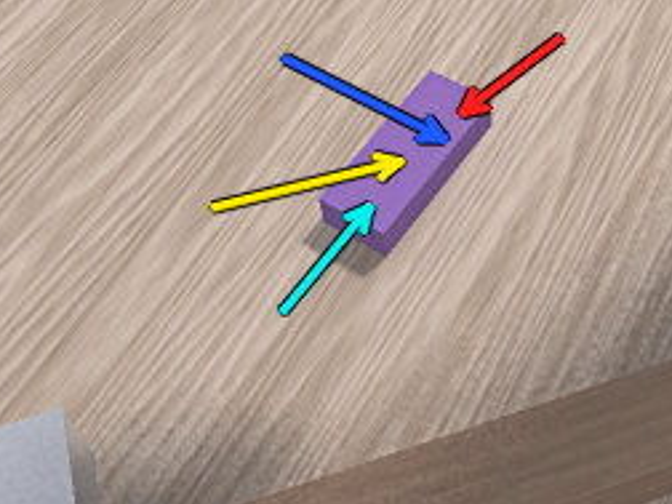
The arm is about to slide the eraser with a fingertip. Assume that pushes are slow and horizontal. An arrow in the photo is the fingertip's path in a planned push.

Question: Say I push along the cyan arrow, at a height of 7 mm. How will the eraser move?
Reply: It slides along with almost no turn.
